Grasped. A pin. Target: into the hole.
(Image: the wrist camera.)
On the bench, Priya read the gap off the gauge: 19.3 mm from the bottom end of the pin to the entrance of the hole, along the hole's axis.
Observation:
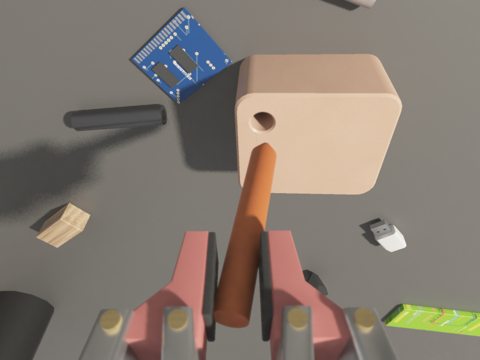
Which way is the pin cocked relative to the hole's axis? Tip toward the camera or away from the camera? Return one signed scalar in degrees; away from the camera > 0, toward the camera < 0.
0
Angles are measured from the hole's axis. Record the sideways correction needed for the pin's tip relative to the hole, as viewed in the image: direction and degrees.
Left, 7°
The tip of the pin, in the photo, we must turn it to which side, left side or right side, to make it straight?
left
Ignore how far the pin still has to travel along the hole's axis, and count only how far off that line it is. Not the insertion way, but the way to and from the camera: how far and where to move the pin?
2.4 mm farther from the camera
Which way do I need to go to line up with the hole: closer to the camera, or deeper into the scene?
Deeper into the scene.
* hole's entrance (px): [262, 122]
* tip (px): [265, 145]
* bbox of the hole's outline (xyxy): [250, 113, 273, 132]
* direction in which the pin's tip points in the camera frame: [0.18, -0.69, 0.70]
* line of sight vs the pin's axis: 39 degrees
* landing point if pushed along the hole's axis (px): [265, 118]
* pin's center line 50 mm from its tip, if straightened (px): [265, 248]
